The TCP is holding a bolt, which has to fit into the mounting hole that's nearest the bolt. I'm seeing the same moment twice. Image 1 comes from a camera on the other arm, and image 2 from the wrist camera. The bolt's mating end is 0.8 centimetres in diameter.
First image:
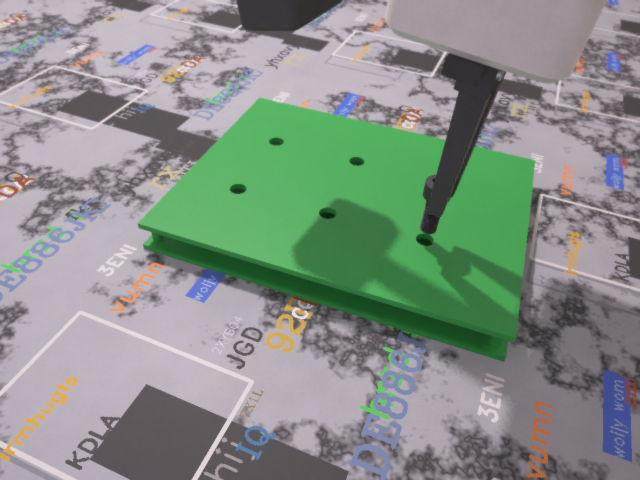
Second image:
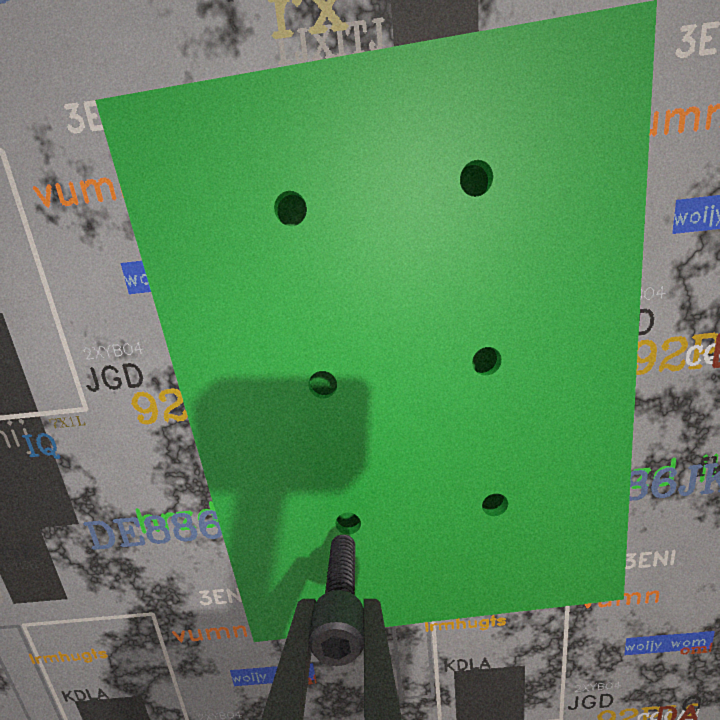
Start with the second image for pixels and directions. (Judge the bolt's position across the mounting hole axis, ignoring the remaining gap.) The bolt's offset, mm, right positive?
-1.2 mm
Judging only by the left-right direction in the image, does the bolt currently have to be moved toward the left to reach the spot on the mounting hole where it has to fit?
No
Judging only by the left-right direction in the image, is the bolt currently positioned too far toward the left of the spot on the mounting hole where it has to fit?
Yes
